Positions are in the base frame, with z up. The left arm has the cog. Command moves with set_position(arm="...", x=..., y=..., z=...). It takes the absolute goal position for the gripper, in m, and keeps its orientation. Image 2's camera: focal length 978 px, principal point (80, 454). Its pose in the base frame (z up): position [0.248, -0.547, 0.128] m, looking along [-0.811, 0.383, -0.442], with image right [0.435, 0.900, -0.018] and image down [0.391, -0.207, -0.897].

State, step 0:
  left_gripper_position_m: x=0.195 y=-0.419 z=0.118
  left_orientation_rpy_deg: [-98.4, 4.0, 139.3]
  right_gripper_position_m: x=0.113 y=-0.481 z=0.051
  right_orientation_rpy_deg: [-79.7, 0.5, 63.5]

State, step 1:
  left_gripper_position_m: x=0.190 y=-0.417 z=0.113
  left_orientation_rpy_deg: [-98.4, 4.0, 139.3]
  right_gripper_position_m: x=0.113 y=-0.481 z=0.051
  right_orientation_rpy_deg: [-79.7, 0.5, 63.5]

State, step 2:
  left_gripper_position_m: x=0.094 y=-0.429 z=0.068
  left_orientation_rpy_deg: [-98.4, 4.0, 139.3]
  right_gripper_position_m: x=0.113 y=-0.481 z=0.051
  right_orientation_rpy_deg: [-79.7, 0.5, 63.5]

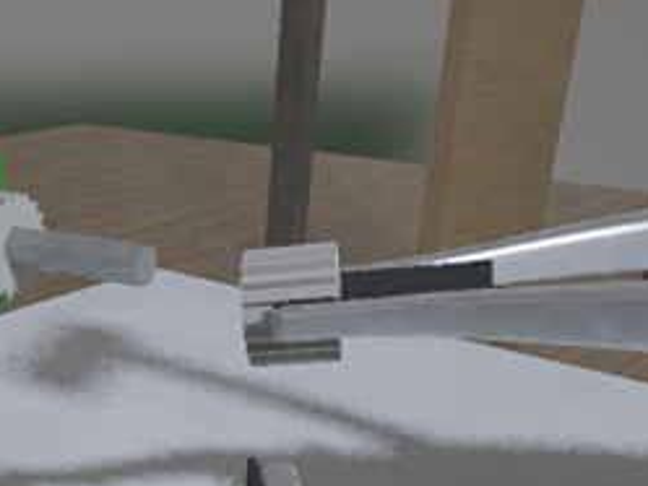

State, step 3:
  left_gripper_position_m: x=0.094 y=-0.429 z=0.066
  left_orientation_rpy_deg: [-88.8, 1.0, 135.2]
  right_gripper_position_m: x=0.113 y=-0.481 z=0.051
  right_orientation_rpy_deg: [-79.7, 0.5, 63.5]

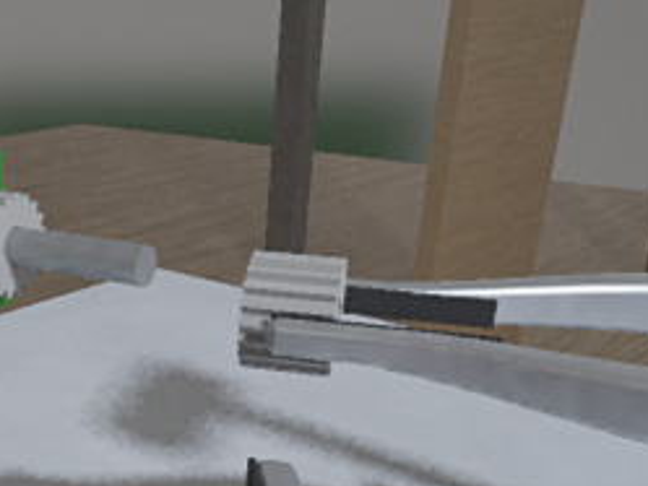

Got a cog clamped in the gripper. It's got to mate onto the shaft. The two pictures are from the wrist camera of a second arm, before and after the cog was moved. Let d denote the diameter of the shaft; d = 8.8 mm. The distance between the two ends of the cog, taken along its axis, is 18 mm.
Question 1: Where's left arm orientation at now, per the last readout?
[-88.8, 1.0, 135.2]
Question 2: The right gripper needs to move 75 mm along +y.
set_position(arm="right", x=0.113, y=-0.406, z=0.051)
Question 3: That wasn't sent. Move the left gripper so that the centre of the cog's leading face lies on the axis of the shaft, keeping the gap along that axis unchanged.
set_position(arm="left", x=0.095, y=-0.431, z=0.072)
